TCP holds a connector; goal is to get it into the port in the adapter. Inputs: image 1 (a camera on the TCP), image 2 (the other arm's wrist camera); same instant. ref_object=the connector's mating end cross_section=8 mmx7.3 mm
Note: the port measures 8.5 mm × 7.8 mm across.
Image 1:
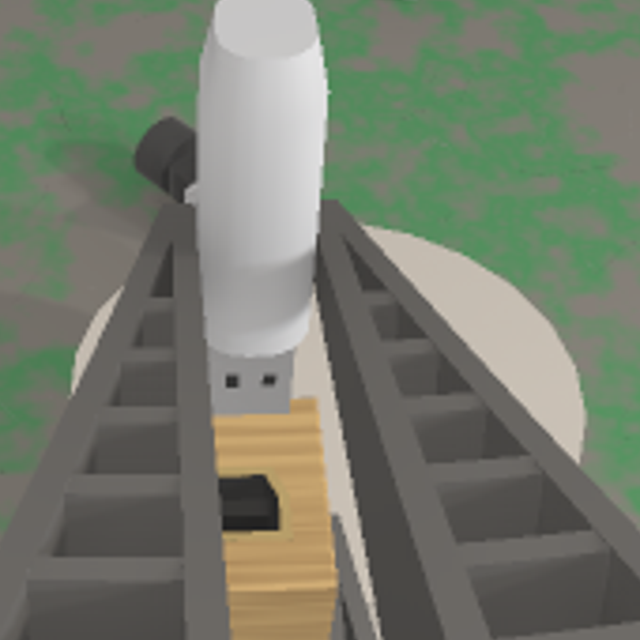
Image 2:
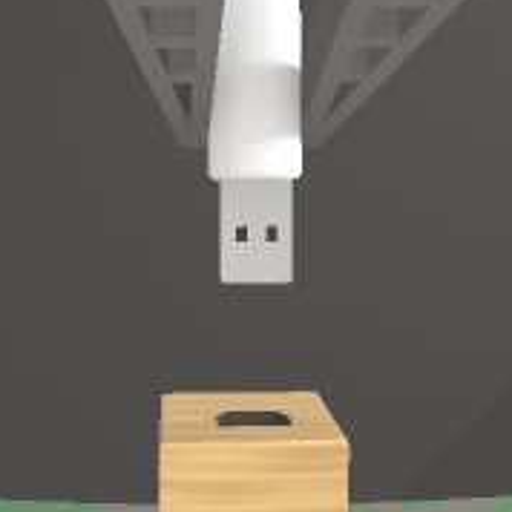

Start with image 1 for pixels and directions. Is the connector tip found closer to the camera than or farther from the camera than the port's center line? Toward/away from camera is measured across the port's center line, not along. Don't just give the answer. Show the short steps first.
Image 1: leading end at (246, 389), port at (238, 503)
Image 2: leading end at (254, 280), port at (252, 418)
Let g be the gap along the axis, d the offset away from image 1's camera, and s the offset to the right in image 1
s ≈ 0.1 mm
In image 1 it looks 12.0 mm out along the axis: 0.58 g + 0.82 d = 12.0
In image 2 it looks 16.3 mm out along the axis: 0.97 g + 0.23 d = 16.3
Solving: g = 16.0 mm, d = 3.3 mm
Answer: farther
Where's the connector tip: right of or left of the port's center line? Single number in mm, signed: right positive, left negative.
+0.1
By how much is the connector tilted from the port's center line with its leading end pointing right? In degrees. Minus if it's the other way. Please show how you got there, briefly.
Leading end at (246, 389)
30 mm back along its center line: (258, 175)
If it were straight, that would be at (258, 175)
The difference has a component of 0.1 px left
At about 11.36 px/mm, that's 0.1 / 11.36 = 0.0 mm
Its back end leans asin(0.0 / 30) = 0° that way
Answer: 0
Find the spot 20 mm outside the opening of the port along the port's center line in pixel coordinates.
(246, 389)
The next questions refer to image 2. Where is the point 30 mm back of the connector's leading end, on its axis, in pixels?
(253, 26)
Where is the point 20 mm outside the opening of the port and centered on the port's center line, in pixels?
(253, 248)
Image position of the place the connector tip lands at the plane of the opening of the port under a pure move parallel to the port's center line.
(253, 412)
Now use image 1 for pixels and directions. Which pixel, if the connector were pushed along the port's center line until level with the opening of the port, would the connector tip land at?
(241, 479)
